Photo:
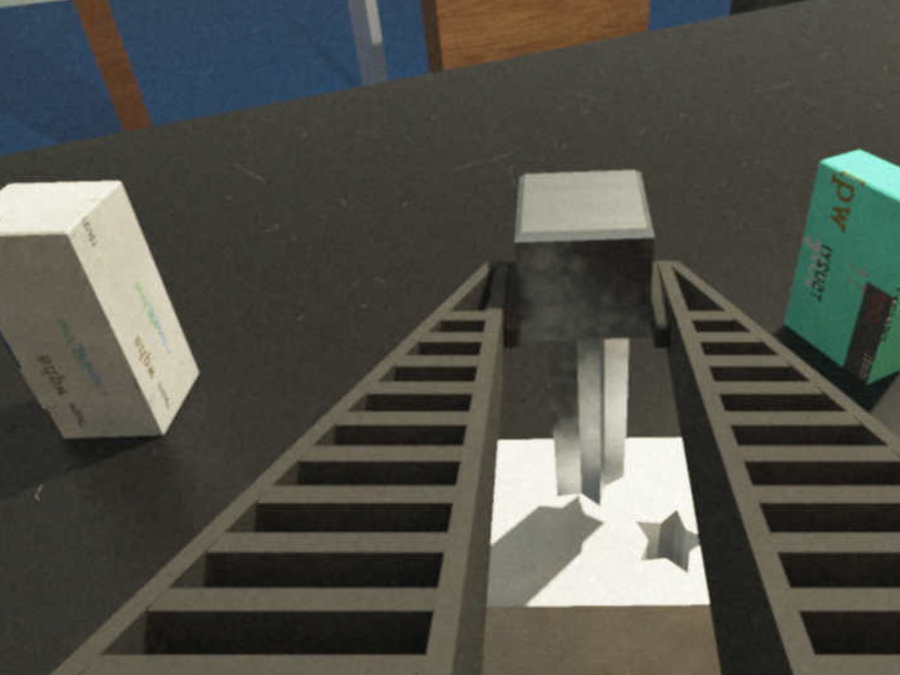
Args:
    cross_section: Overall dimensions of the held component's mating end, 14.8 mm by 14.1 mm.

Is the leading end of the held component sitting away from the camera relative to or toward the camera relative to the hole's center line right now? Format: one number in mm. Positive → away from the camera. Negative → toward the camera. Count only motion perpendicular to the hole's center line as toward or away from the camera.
6.1

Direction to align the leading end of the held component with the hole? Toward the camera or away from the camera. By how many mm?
Toward, 6.1 mm

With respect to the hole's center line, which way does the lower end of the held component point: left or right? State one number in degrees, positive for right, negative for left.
1.0

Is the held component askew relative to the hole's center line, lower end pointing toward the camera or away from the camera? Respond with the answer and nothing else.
Away

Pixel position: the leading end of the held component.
[586, 477]

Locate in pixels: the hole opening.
[670, 540]

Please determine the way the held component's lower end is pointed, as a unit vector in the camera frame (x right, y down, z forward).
[0.04, 0.79, 0.61]

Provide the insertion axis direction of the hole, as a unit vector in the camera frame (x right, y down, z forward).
[0.02, 0.81, 0.58]

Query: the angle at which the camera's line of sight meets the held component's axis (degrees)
38.7°

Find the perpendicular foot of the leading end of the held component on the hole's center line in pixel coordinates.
[673, 510]

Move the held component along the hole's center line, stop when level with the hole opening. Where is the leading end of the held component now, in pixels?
[586, 507]
